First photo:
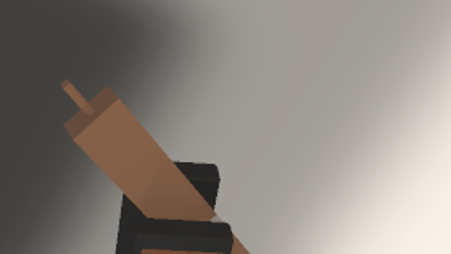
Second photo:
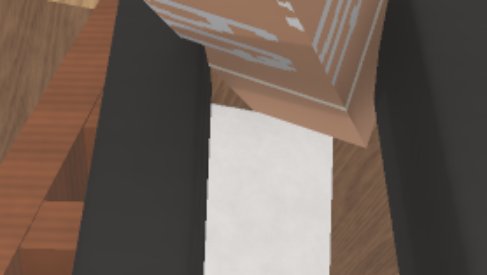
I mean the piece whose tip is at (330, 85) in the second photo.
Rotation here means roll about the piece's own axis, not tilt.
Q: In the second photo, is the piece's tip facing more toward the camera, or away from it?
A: away

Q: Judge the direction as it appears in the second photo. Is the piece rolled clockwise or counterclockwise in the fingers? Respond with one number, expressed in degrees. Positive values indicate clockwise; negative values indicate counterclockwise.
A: 18

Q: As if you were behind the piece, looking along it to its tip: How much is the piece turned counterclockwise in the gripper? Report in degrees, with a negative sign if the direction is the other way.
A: -18

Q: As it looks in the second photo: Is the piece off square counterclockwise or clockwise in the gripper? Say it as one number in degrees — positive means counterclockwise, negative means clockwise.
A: -18

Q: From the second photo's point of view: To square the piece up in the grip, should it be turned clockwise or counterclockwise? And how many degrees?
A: 18° counterclockwise
